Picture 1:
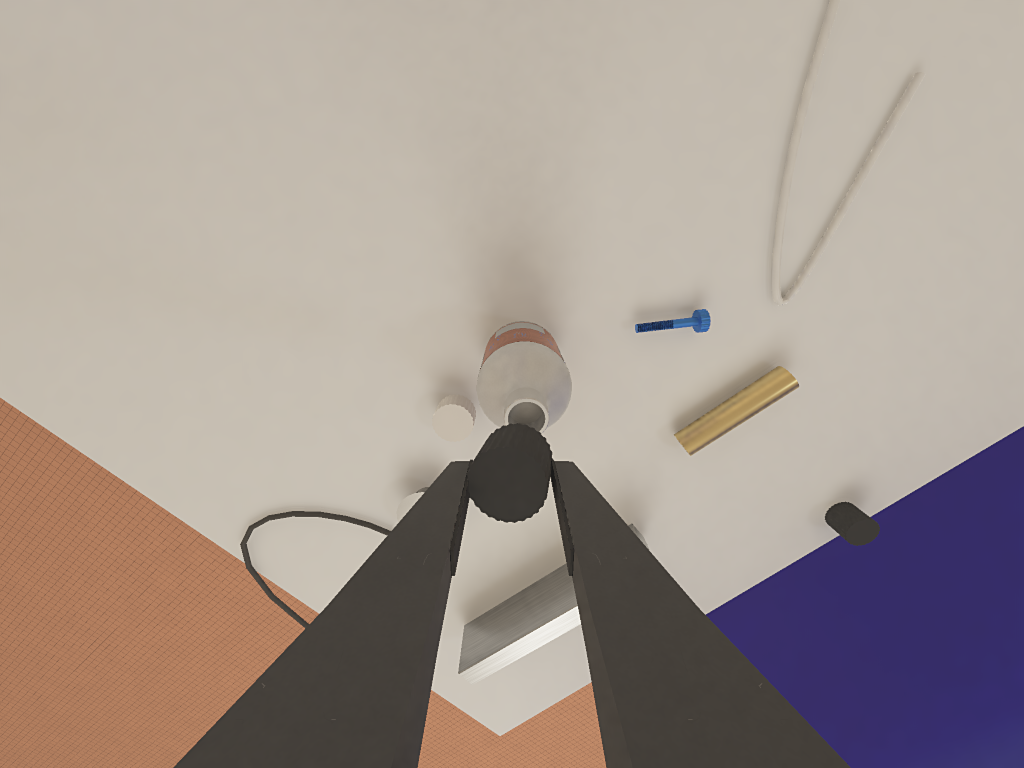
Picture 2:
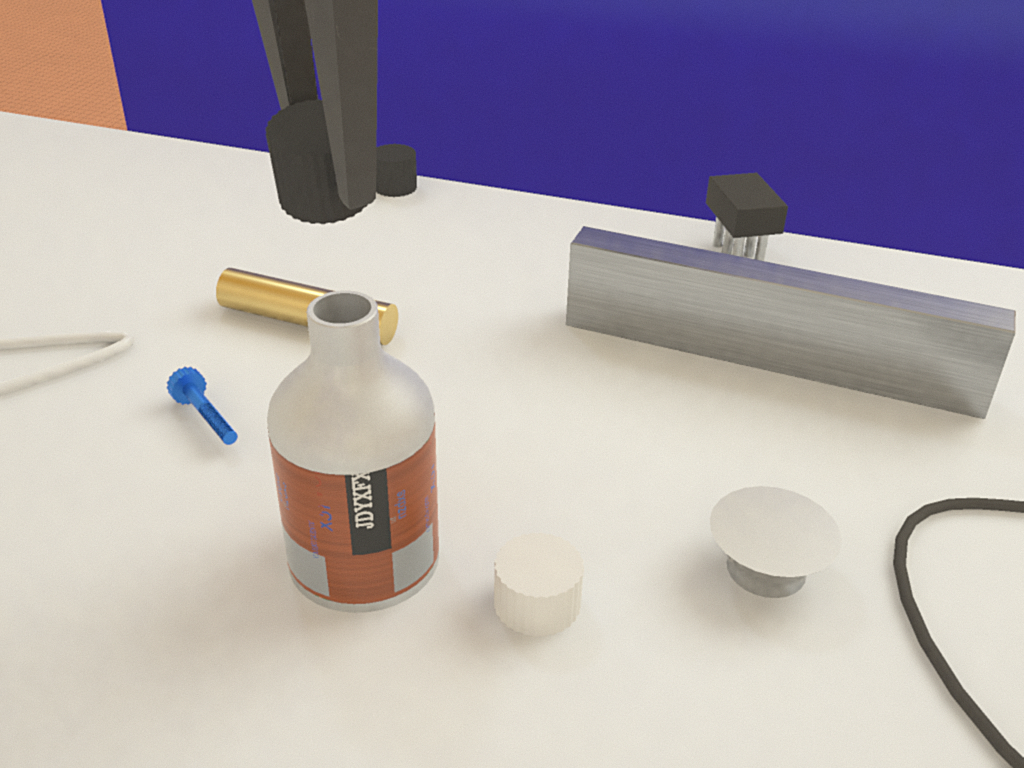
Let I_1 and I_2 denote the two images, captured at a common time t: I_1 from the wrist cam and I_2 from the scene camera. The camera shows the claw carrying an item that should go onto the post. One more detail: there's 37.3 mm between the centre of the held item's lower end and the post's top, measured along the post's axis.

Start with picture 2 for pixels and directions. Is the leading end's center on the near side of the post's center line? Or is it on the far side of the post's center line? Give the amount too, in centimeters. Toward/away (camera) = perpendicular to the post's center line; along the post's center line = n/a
near side, 0.52 cm
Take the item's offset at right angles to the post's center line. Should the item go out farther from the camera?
Yes
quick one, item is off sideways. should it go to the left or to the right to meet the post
to the right
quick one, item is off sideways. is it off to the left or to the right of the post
to the left
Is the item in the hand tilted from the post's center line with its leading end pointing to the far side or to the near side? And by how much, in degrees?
far side, 11 degrees
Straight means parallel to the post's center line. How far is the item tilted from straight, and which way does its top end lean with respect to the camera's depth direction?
11 degrees, top end toward the camera
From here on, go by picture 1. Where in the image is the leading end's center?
(517, 456)
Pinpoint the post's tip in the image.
(526, 419)
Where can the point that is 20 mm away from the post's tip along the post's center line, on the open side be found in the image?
(528, 441)
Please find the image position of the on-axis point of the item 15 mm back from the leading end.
(509, 477)
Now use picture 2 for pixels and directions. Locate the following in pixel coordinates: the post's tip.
(342, 308)
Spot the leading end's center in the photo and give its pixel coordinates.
(325, 194)
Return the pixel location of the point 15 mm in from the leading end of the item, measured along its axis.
(318, 145)
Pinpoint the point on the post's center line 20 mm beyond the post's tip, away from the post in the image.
(336, 244)
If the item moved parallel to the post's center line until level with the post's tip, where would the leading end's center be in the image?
(337, 318)
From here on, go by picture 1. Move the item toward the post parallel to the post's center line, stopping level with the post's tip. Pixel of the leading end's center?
(516, 412)
